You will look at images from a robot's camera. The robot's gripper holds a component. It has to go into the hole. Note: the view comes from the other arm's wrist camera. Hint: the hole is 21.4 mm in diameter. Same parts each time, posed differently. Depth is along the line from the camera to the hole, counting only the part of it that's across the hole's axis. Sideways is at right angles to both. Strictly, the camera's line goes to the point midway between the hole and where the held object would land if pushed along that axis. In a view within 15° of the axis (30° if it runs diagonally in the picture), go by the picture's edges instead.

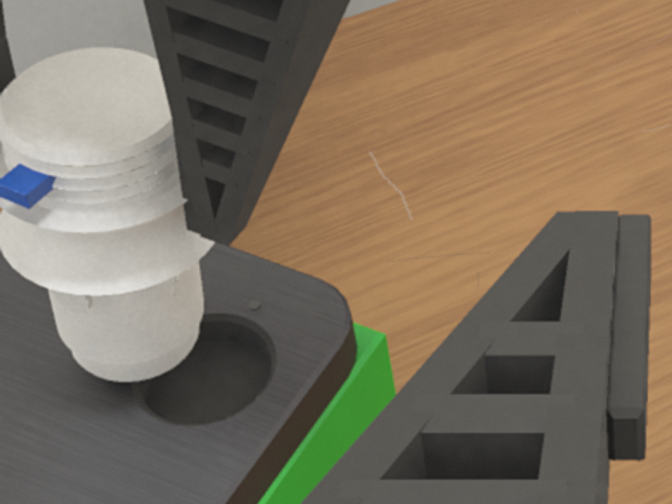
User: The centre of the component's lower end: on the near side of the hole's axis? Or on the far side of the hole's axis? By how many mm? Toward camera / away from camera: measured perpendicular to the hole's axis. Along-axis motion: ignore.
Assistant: Far side, 9.5 mm
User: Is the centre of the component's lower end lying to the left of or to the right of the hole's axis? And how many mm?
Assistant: Left, 8.5 mm
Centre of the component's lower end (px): [135, 336]
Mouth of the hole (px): [204, 367]
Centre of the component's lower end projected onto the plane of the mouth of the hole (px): [139, 344]
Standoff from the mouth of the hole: 2.3 mm

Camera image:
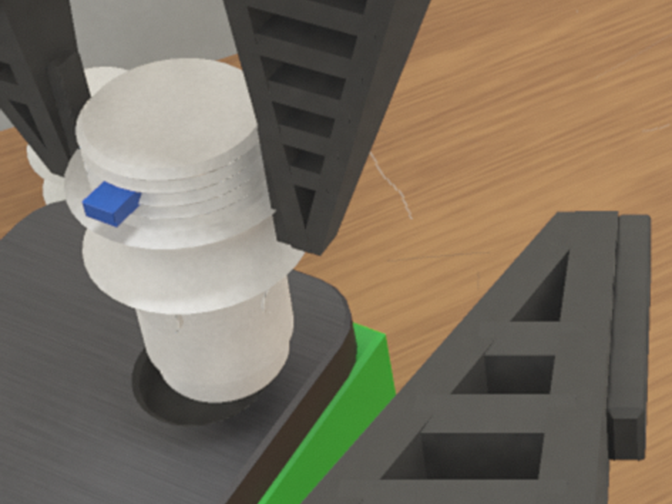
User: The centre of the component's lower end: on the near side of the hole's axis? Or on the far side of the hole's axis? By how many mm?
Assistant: Near side, 3.8 mm
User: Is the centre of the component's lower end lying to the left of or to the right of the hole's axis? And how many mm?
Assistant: Right, 3.7 mm
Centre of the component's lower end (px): [225, 355]
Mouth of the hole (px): [204, 367]
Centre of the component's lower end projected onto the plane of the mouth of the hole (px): [232, 377]
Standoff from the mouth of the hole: 5.9 mm
